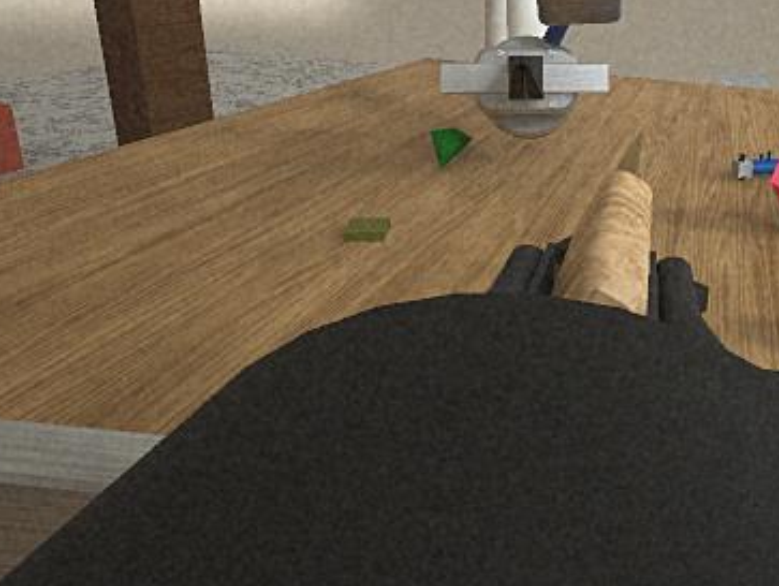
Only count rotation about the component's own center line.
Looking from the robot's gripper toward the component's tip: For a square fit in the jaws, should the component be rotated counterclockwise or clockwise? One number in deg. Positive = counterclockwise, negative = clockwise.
27
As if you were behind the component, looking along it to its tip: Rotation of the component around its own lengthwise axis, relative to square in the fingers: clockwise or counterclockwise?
clockwise
